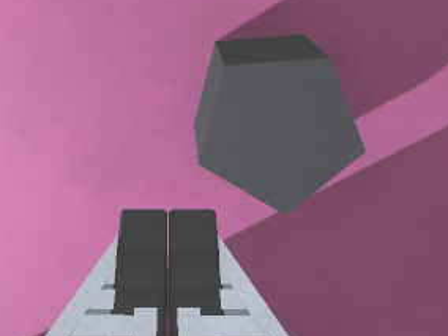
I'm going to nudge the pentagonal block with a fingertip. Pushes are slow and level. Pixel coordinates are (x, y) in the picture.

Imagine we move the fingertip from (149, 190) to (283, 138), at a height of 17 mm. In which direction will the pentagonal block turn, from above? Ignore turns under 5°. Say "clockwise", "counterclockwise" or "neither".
counterclockwise
